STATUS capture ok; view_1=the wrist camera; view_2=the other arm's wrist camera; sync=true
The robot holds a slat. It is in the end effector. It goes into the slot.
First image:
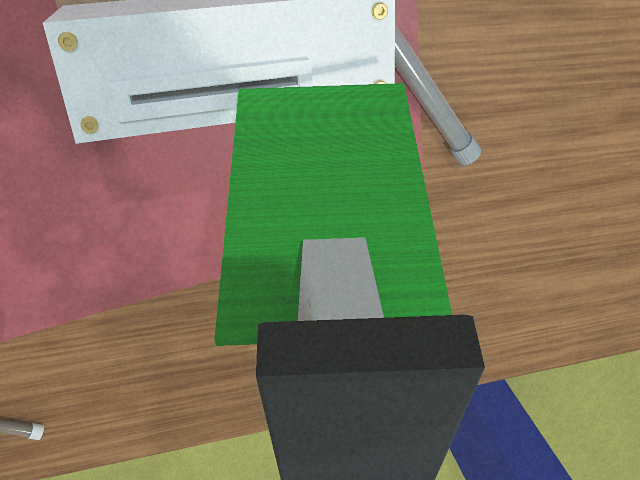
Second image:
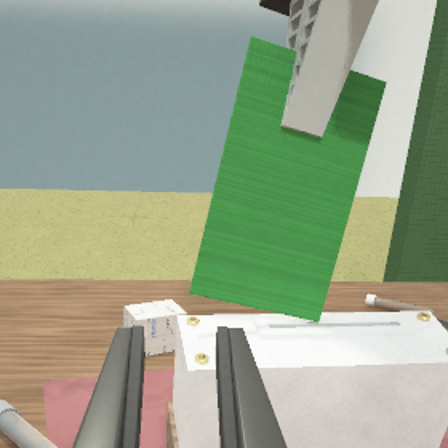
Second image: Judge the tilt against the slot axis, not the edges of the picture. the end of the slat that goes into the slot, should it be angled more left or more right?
right

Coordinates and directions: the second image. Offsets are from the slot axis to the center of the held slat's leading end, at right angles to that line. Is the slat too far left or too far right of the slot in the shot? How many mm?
Left, 31 mm

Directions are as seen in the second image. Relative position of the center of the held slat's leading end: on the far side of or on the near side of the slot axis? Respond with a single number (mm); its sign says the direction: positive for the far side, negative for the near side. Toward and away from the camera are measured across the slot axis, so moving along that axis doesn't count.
-10

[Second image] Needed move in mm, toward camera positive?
-10 mm

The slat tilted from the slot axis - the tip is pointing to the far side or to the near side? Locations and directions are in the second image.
Near side

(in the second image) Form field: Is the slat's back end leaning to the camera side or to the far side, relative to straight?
The back end leans 26° to the far side.

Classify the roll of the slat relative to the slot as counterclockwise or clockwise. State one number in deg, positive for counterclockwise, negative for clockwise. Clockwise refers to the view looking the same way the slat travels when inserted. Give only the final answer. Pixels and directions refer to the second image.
1
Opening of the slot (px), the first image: [216, 90]
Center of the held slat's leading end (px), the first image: [321, 88]
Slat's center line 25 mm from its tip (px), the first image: [324, 140]
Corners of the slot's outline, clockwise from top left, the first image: [129, 96], [297, 76], [298, 85], [131, 105]
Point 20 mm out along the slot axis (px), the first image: [224, 106]
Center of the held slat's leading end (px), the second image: [255, 308]
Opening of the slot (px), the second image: [335, 324]
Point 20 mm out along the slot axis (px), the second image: [346, 278]
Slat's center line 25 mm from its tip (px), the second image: [272, 242]
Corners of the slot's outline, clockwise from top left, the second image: [268, 323], [398, 320], [401, 324], [270, 327]
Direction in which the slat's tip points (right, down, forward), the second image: [-0.23, 0.96, 0.17]
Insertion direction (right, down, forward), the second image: [-0.06, 0.82, 0.56]
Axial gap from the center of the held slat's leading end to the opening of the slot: 7 mm
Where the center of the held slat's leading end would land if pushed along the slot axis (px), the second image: [253, 323]
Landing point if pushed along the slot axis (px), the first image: [316, 83]
